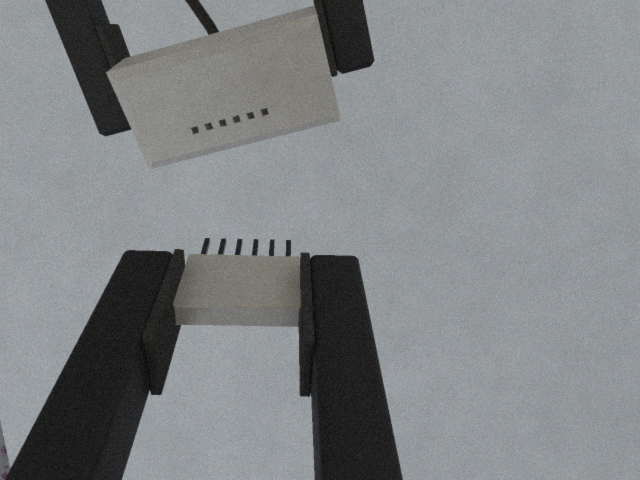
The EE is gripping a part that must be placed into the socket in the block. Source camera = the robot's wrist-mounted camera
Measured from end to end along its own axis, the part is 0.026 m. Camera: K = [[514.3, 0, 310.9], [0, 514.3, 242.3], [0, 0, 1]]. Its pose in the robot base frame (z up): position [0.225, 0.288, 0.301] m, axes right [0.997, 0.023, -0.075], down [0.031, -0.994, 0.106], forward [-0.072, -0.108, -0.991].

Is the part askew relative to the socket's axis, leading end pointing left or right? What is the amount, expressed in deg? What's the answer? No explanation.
0°
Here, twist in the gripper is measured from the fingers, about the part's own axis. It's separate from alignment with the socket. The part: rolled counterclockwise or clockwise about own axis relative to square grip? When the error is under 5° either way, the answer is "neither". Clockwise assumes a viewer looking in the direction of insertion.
neither
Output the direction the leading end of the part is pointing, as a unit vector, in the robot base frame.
[-0.11, 0.42, -0.90]
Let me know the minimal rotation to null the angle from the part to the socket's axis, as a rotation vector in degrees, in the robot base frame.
[0, 0, 0]
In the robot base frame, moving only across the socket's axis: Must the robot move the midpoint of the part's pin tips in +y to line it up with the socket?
yes
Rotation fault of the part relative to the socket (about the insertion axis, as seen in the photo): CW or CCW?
CW
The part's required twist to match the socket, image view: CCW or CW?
CCW
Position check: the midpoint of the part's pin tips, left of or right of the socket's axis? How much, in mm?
9.8 mm right
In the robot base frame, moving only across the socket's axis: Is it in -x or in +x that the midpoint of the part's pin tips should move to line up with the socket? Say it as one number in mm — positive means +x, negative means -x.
-4.8
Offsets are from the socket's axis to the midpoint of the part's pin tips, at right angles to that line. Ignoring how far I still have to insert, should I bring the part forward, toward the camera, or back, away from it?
I should bring it forward.
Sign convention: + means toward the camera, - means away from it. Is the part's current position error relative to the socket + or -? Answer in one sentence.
The error is -.
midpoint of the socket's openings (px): [229, 121]
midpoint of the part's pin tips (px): [248, 241]
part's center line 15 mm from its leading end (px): [242, 281]
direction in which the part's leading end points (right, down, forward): [-0.03, -0.52, 0.86]
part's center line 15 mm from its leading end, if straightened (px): [242, 281]
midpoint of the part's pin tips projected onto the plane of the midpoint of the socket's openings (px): [255, 192]
